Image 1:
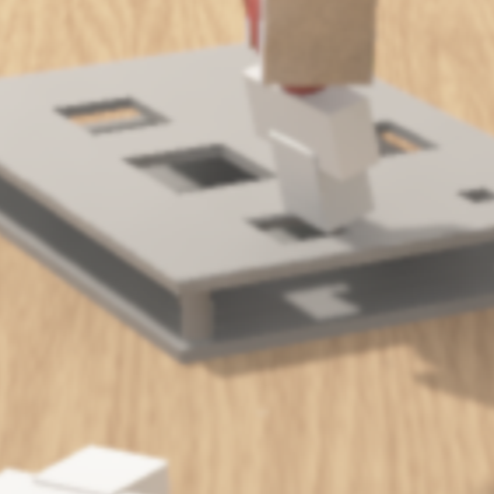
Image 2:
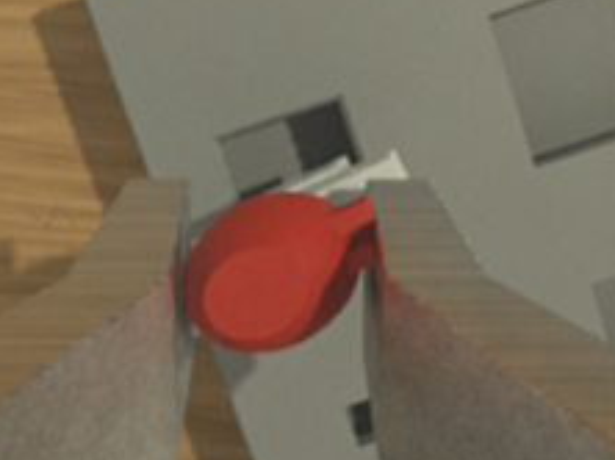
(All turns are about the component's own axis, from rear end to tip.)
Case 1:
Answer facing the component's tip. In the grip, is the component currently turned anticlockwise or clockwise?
clockwise
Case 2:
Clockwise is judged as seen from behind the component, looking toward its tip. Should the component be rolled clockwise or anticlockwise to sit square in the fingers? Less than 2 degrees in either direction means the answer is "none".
clockwise
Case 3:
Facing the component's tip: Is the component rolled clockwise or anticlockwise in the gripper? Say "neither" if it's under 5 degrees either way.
clockwise
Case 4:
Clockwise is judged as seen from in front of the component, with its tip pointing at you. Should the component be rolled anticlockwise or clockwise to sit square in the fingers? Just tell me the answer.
anticlockwise
